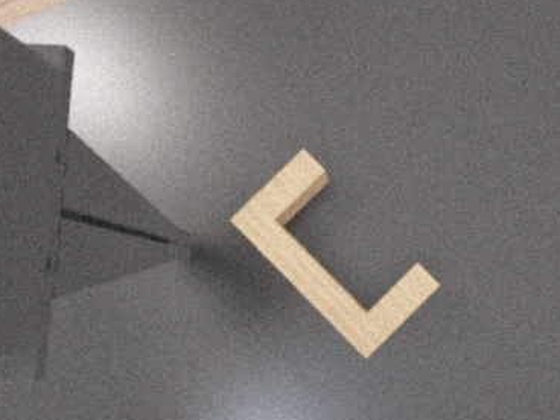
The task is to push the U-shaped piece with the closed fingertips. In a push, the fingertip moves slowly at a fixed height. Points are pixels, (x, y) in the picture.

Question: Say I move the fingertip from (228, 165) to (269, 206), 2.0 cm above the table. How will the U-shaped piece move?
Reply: It slides along with almost no turn.
